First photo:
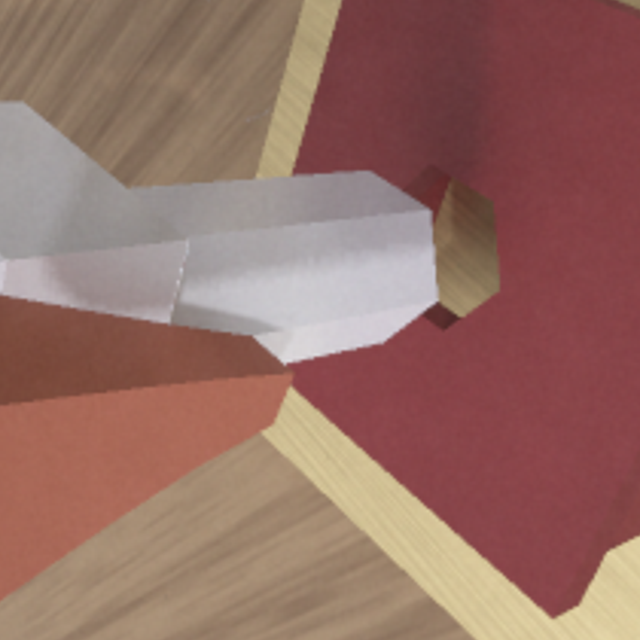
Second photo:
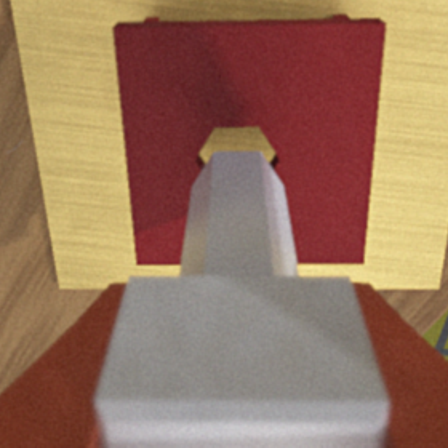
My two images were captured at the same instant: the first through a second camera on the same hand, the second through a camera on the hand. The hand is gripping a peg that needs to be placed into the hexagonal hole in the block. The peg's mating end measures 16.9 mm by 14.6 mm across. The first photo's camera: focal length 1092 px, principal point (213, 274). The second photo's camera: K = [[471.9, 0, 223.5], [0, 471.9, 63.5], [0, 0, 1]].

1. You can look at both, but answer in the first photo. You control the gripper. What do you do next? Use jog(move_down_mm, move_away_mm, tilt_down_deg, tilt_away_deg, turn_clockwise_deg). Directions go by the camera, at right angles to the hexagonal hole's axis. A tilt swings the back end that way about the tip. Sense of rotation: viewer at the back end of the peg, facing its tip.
jog(0.0, 0.0, 0, 0, 0)
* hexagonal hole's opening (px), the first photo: (436, 247)
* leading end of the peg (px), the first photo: (376, 256)
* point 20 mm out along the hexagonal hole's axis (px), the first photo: (293, 268)
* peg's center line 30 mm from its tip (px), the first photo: (120, 294)
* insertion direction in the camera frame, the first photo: [0.78, -0.11, 0.61]
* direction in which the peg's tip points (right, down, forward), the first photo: [0.78, -0.11, 0.61]
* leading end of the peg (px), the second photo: (237, 186)
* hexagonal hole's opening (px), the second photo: (237, 160)
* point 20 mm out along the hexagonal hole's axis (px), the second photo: (238, 224)
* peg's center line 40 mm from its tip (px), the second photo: (240, 403)
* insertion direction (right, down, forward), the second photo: [0.02, -0.33, 0.95]
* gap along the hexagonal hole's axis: 9.1 mm
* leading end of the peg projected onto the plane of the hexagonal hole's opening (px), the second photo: (237, 160)
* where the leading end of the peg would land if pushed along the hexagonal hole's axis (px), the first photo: (436, 247)
